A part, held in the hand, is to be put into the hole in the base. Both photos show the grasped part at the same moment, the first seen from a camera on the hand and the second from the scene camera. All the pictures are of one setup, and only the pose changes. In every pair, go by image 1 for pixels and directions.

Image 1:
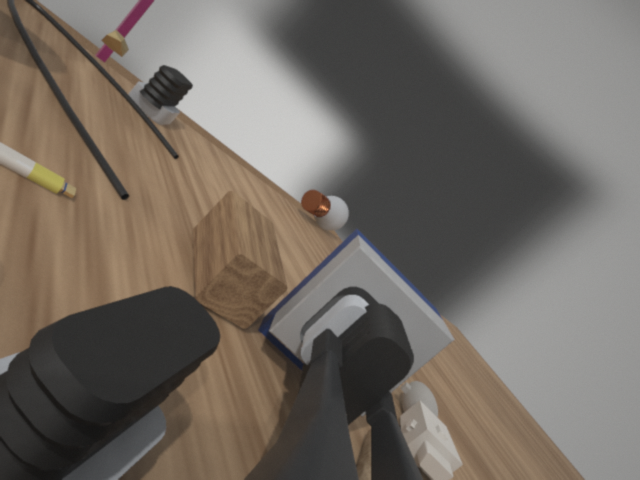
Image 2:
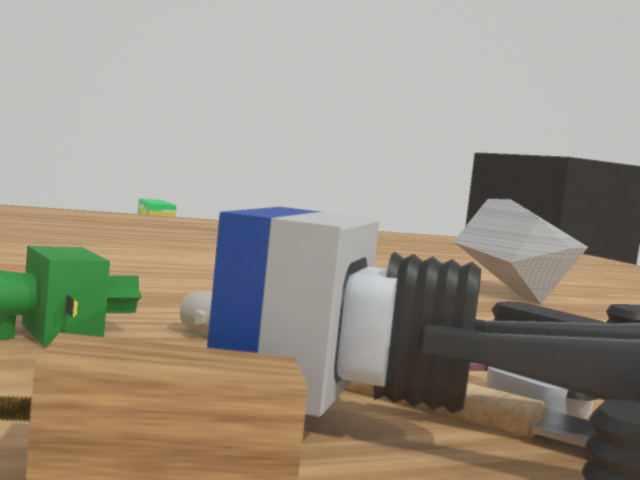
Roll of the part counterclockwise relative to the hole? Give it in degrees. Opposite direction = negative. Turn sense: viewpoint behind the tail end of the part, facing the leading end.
0
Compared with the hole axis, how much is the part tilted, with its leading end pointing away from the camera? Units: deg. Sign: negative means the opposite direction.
0
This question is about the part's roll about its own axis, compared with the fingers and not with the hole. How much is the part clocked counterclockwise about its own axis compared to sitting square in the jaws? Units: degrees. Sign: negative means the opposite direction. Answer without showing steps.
+3
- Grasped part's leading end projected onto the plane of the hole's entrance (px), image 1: (351, 338)
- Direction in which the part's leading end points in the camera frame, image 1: [0.04, -0.21, 0.98]

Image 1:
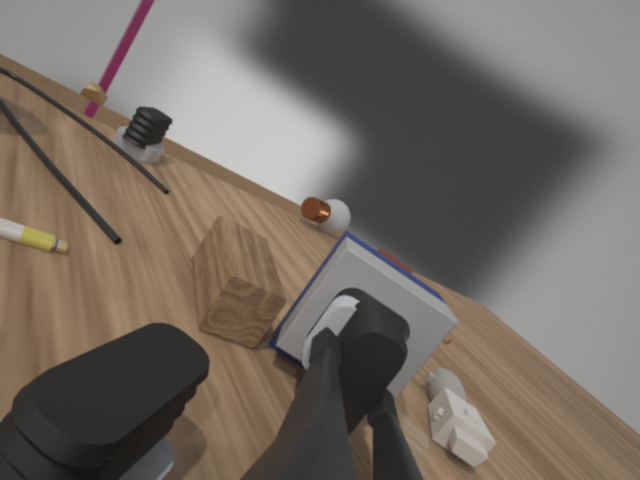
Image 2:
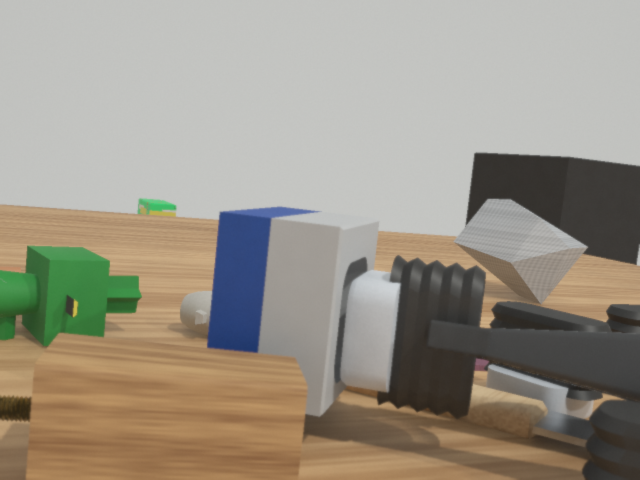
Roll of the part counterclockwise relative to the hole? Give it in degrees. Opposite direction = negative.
+1
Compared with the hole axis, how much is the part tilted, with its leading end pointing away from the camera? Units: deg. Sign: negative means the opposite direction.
0
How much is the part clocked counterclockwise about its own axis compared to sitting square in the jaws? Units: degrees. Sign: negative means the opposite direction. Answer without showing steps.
+15
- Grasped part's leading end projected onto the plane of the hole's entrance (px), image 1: (351, 336)
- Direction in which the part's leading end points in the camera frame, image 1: [0.04, -0.21, 0.98]

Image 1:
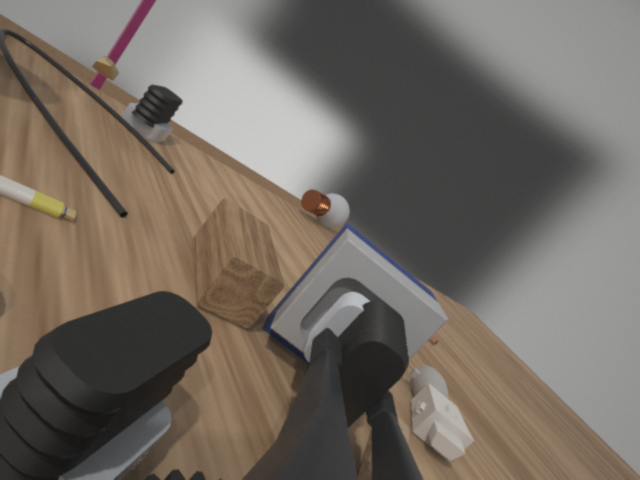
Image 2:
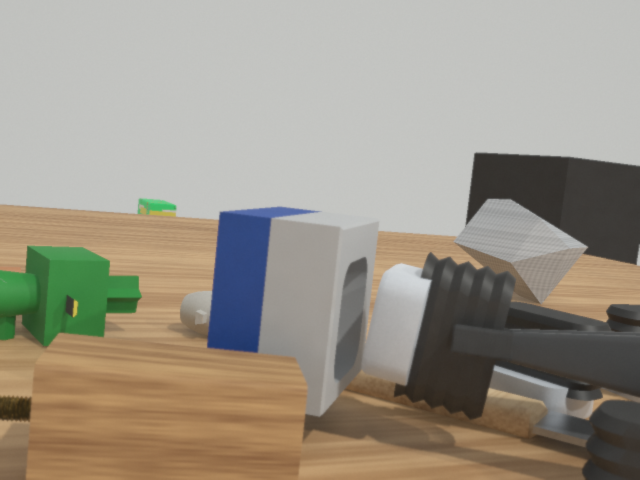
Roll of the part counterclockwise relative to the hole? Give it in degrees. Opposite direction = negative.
+1
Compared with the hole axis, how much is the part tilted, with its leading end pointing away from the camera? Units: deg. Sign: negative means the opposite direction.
-4
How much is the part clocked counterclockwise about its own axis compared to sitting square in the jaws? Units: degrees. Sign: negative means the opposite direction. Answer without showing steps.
+10
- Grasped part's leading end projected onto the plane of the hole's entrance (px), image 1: (355, 325)
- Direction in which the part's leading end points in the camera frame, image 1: [0.12, -0.30, 0.95]

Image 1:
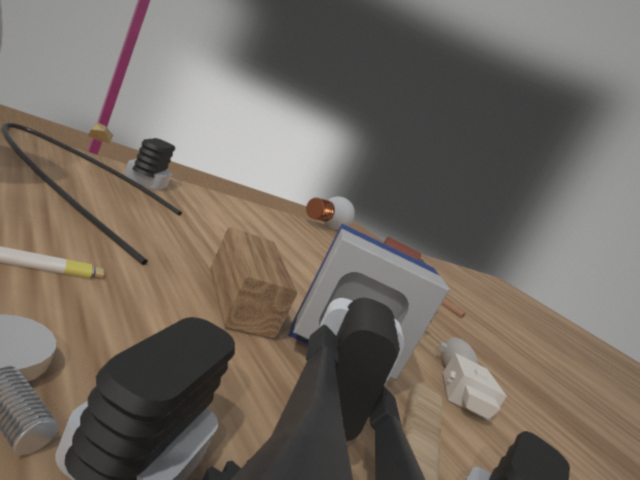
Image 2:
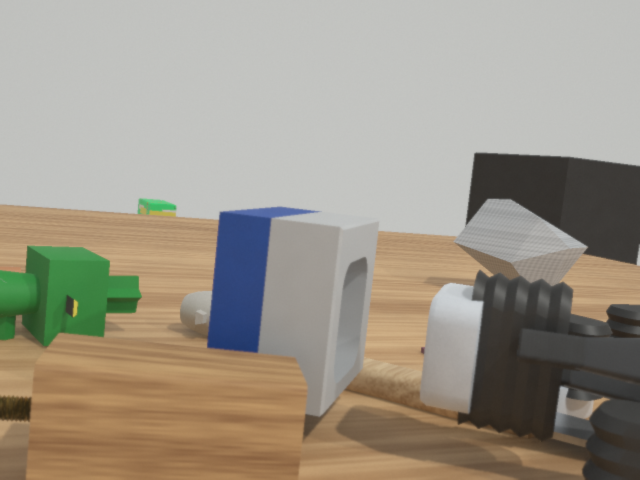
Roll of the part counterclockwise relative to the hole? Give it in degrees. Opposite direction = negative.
+4
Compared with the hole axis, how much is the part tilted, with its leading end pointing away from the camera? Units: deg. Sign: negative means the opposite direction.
+2
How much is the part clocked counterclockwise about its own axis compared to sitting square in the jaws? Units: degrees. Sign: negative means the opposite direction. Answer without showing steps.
+26
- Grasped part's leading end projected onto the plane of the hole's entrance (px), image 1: (353, 315)
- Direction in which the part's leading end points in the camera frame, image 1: [0.09, -0.20, 0.97]

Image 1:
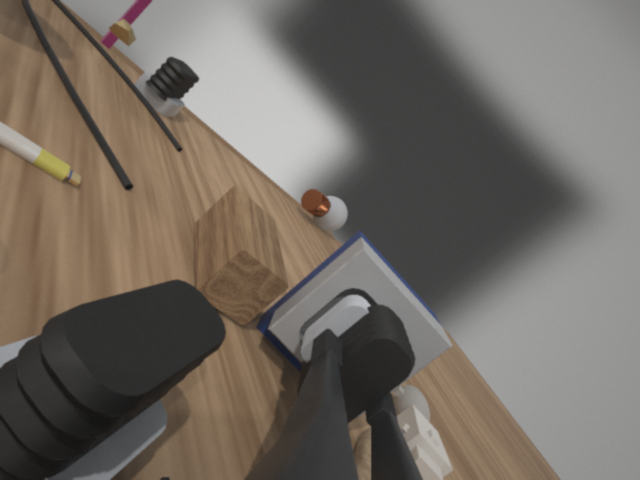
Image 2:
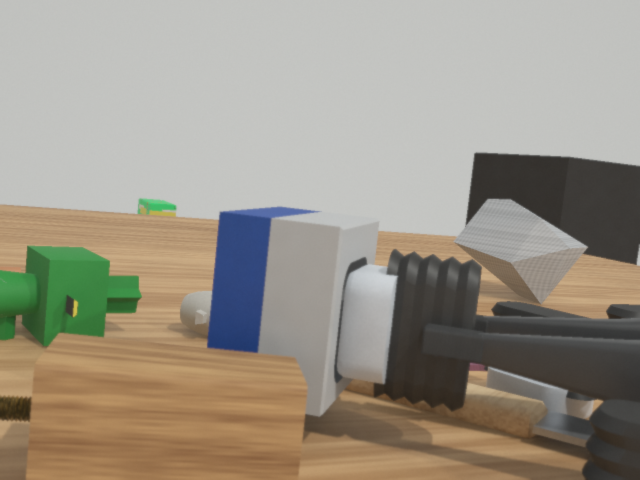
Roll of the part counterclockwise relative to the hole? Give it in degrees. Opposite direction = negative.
0
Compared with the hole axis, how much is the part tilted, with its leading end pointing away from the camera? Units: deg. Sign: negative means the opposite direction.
0
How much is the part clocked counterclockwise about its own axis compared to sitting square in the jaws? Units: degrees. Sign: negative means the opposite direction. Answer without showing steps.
0
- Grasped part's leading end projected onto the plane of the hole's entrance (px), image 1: (351, 338)
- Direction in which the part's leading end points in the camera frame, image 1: [0.04, -0.21, 0.98]
